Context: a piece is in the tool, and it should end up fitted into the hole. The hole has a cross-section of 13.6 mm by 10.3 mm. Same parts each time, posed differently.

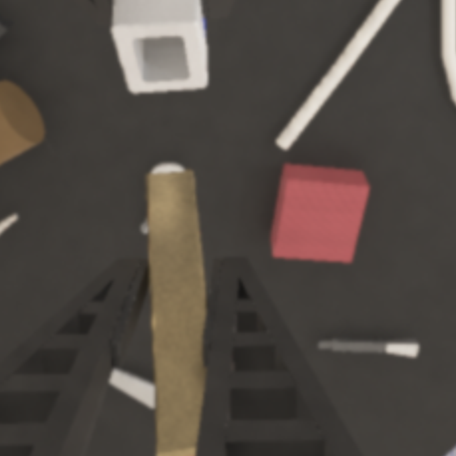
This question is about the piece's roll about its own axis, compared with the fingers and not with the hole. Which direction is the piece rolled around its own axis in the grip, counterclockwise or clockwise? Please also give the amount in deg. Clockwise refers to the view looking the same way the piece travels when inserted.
clockwise, 5 deg
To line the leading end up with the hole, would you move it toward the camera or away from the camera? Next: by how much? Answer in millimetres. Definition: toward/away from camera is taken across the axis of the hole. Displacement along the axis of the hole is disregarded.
toward, 8.7 mm
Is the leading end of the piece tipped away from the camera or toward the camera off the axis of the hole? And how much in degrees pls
away, 8 deg
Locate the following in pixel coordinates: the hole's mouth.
[162, 60]
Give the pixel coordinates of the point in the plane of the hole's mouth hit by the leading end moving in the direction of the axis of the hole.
[171, 87]

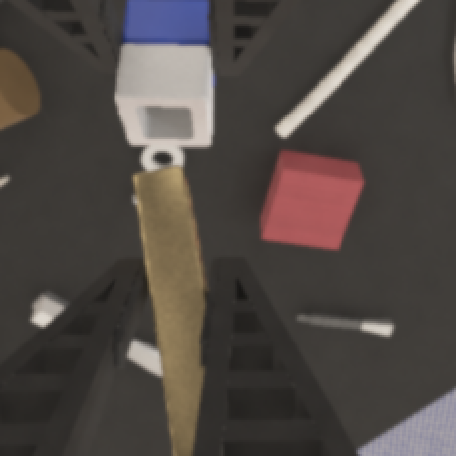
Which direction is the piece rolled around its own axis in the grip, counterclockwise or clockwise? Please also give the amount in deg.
0 deg
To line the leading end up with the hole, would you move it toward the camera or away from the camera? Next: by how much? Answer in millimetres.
toward, 0.3 mm
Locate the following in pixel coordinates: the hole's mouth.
[166, 123]
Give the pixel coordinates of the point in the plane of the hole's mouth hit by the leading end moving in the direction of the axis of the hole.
[166, 124]

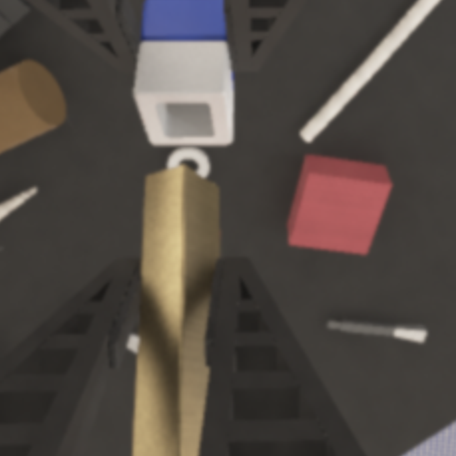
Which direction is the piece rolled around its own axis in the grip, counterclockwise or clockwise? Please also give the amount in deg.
counterclockwise, 28 deg
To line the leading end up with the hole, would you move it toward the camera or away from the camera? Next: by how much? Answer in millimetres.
toward, 1.6 mm
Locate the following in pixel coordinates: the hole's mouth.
[186, 121]
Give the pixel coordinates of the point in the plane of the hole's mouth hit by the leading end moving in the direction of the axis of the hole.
[186, 125]

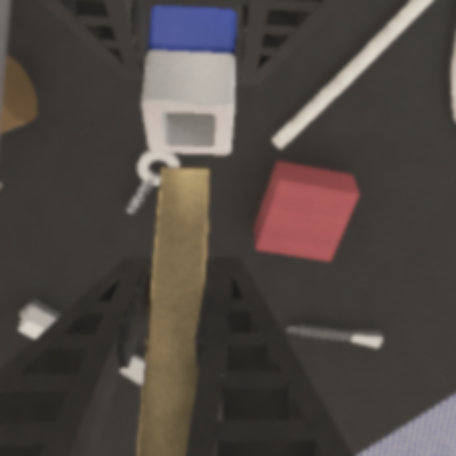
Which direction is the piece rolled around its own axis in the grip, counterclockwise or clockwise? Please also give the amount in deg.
clockwise, 5 deg
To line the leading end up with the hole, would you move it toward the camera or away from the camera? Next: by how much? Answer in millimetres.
away, 0.2 mm
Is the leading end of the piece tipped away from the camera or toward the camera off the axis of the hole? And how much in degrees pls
0 deg
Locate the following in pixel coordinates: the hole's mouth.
[189, 130]
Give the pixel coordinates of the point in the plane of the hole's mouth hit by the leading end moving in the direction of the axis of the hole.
[189, 130]

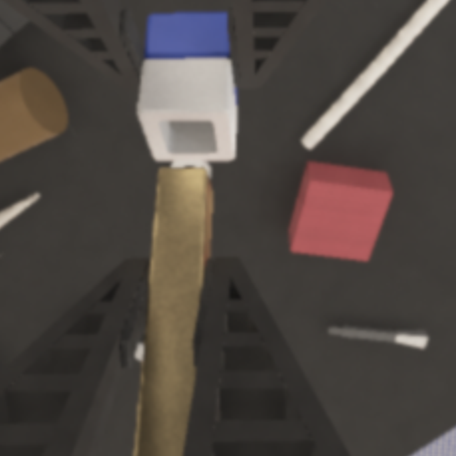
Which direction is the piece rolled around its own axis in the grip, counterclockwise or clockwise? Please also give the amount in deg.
0 deg
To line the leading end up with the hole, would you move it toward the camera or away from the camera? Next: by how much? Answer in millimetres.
0.0 mm
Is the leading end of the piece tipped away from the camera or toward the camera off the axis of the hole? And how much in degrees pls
0 deg
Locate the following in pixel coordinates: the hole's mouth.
[189, 138]
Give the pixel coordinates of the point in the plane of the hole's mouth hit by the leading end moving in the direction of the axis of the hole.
[189, 138]

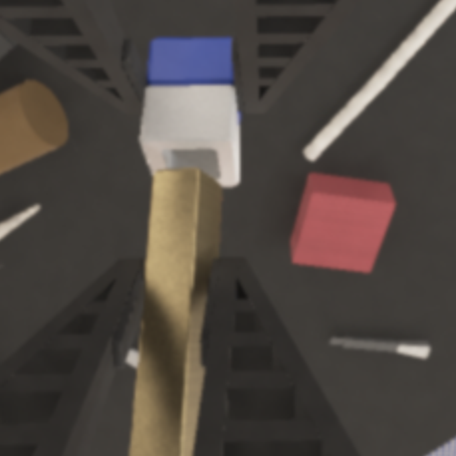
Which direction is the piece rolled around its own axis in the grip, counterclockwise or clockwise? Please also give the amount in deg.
counterclockwise, 16 deg
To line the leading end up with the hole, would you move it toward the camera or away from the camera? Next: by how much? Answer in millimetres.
away, 4.2 mm
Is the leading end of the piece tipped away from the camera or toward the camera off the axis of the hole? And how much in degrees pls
toward, 11 deg
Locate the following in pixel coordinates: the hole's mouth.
[192, 165]
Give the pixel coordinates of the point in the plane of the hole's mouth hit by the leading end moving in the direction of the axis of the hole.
[190, 155]

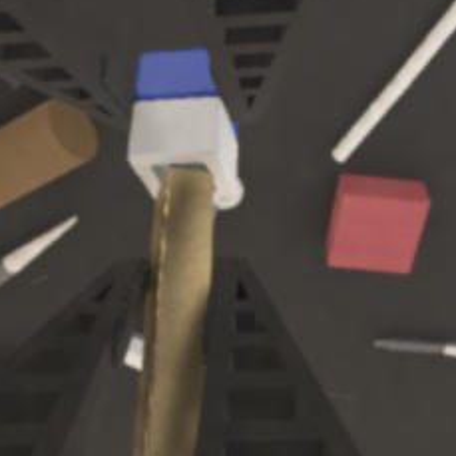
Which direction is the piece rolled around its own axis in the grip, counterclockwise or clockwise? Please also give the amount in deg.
clockwise, 19 deg
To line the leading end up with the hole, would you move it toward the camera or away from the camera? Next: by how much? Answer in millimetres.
away, 0.1 mm
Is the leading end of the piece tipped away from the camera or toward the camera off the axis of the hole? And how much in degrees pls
away, 5 deg
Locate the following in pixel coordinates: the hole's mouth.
[185, 179]
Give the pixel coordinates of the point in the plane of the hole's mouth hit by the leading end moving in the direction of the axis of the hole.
[184, 178]

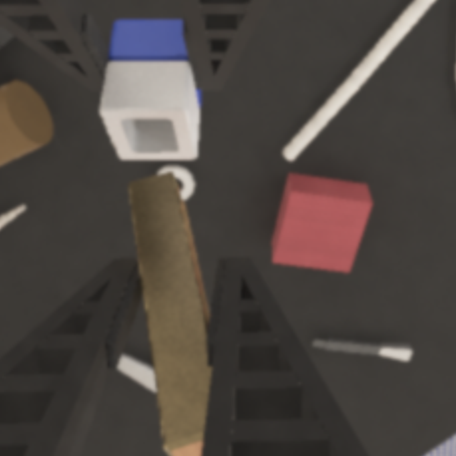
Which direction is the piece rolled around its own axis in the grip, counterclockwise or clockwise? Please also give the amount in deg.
counterclockwise, 7 deg
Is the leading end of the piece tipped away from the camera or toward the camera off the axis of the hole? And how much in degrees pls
away, 19 deg
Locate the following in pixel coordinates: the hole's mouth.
[151, 136]
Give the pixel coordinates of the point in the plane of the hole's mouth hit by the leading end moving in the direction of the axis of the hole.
[162, 136]
